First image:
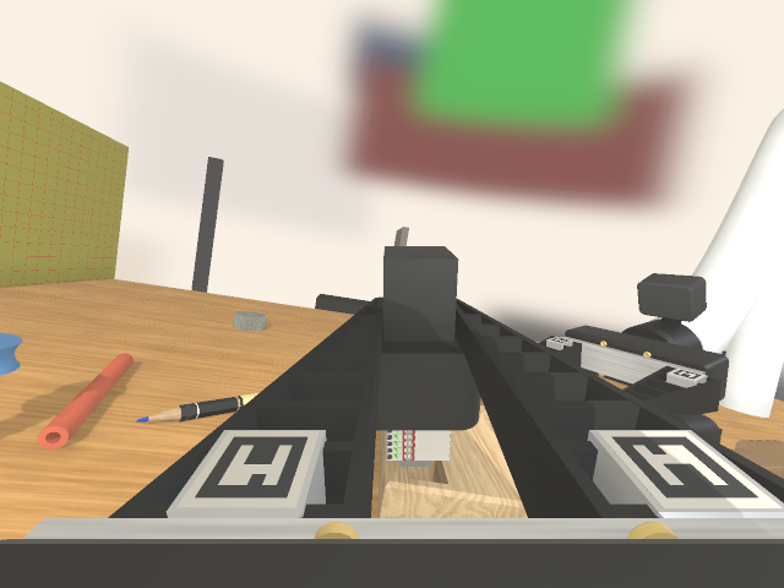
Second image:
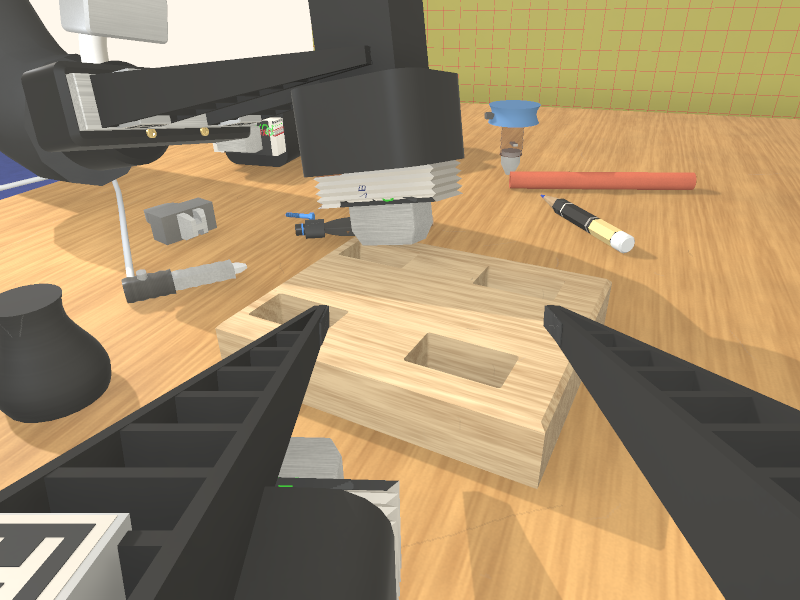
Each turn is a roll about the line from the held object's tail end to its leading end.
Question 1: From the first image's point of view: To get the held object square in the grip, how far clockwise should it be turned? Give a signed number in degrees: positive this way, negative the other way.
0
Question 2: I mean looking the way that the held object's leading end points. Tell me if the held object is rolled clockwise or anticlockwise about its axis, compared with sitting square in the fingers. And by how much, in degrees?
0°
